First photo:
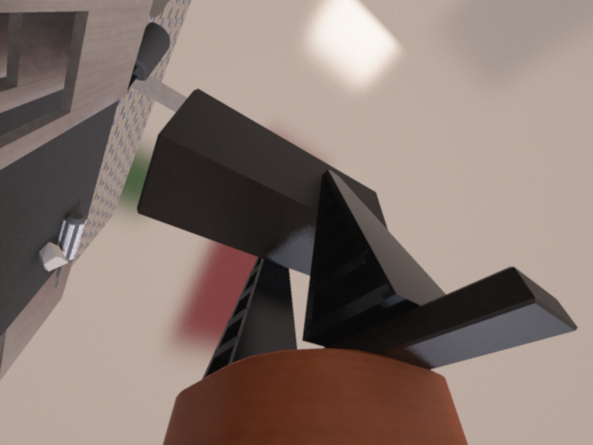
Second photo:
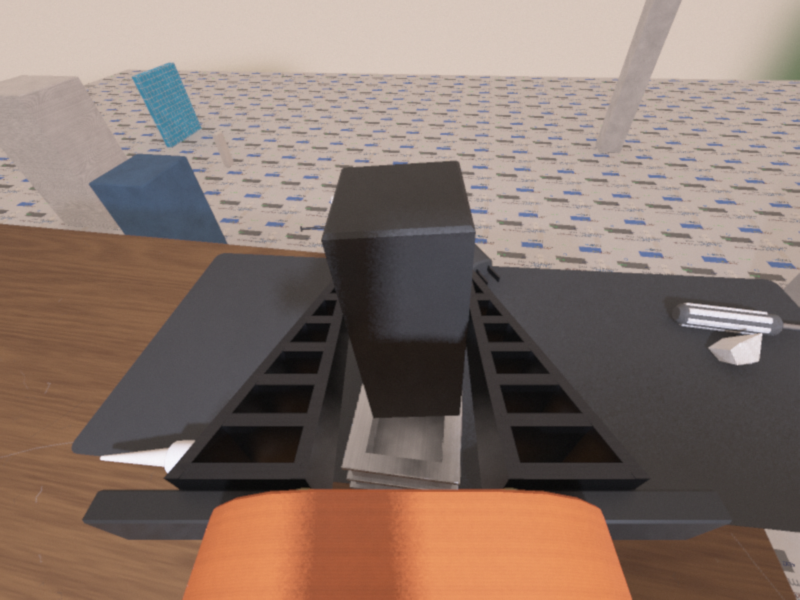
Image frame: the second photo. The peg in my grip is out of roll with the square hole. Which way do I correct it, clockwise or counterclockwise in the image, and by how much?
Clockwise, by 8°.
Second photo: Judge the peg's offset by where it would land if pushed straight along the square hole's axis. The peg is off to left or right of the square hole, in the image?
Right
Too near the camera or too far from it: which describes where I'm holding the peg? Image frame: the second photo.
Too far from it.
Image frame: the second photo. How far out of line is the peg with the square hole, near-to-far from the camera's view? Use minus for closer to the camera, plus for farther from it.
+2.3 mm
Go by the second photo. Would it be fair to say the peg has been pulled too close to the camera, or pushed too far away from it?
pushed
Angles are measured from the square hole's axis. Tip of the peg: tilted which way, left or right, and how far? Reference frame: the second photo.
2° to the right
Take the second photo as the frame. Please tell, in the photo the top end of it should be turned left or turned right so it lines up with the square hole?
right
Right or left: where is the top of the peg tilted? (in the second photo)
left
